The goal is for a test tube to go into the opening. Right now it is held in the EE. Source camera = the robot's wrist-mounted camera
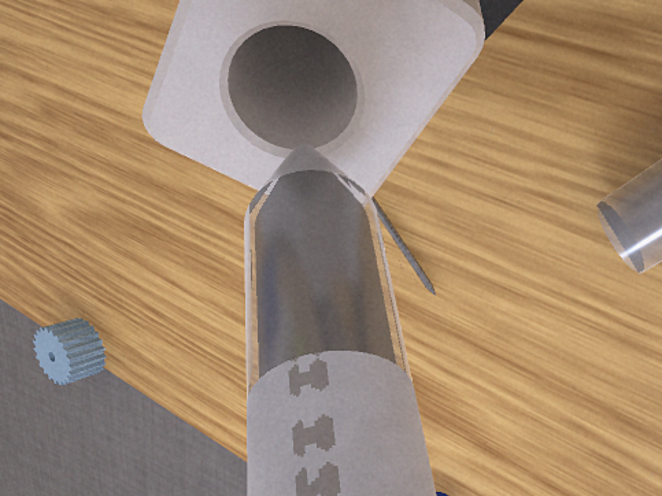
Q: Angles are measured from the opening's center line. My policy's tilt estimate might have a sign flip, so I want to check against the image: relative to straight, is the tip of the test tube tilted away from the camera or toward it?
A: The tip is tilted away from the camera.
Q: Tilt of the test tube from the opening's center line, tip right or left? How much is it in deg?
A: 6° left
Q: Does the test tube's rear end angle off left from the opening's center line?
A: No
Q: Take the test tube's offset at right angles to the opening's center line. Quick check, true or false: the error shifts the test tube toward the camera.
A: False
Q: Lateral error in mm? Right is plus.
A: 3.7 mm
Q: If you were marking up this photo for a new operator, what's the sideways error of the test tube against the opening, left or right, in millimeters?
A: Right, 3.7 mm
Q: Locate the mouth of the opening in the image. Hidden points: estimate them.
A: (292, 96)
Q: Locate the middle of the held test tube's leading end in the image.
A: (304, 158)
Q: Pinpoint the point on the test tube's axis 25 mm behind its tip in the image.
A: (313, 234)
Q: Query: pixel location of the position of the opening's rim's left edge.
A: (226, 85)
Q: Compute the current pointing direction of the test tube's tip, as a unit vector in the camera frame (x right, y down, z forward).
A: [-0.14, -0.81, 0.57]
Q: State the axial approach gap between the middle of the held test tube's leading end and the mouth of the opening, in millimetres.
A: 6.8
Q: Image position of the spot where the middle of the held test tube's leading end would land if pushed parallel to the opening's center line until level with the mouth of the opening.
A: (306, 139)
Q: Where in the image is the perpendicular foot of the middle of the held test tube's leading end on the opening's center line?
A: (290, 115)
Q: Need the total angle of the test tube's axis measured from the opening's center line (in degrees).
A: 7
